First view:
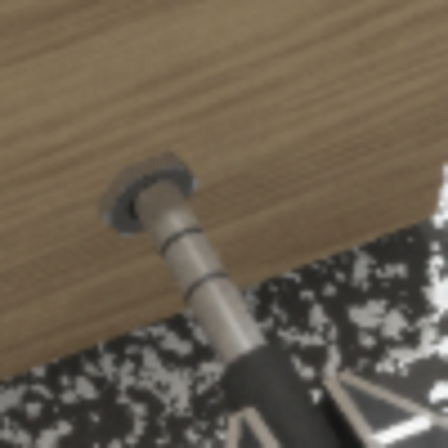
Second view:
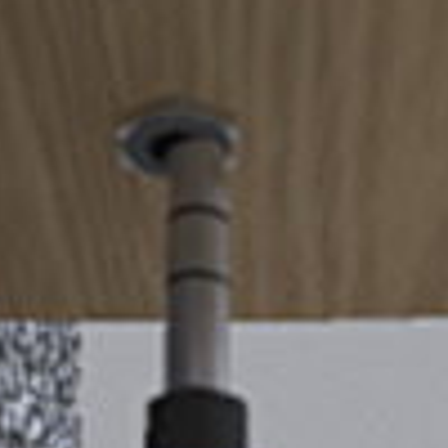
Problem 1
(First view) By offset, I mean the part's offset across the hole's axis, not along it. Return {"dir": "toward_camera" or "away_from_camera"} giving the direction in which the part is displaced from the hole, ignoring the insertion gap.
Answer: {"dir": "toward_camera"}
